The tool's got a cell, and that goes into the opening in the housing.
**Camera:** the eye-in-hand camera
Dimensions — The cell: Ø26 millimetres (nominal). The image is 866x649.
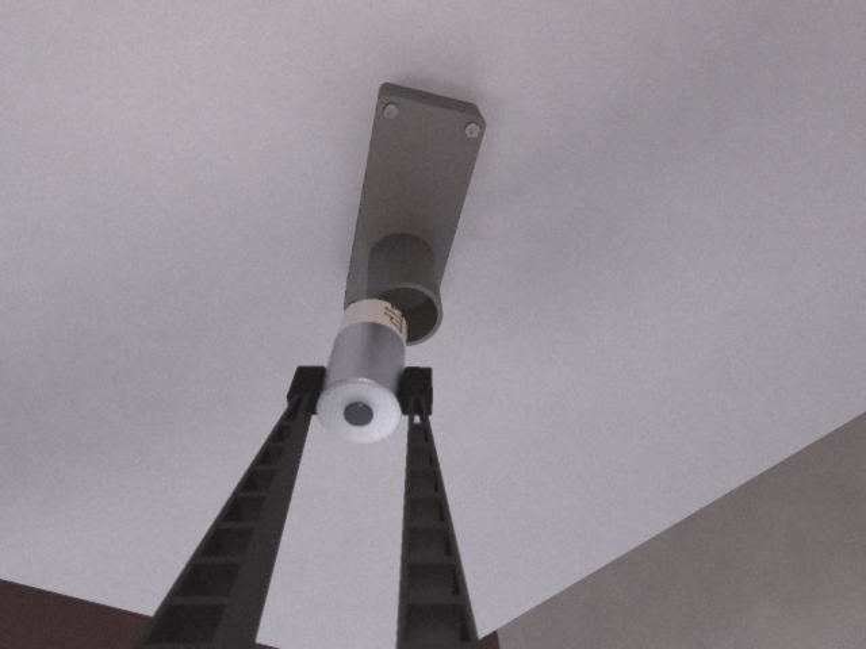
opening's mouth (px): [404, 316]
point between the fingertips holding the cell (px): [365, 375]
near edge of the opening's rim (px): [404, 287]
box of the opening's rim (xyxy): [370, 287, 437, 342]
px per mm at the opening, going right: 2.5
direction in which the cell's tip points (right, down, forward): [-0.02, -0.51, 0.86]
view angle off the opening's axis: 35.1°
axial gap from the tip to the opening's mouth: 7.4 mm
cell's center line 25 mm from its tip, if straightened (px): [371, 370]

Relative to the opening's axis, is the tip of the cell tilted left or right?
right

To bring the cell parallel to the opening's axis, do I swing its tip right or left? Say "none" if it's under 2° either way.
left

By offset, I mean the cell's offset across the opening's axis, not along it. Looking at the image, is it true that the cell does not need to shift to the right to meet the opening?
No

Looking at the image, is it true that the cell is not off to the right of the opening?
Yes

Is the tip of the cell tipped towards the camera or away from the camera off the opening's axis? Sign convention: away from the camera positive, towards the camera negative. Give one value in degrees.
4.8

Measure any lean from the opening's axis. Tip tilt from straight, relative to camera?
4.8° away from the camera.
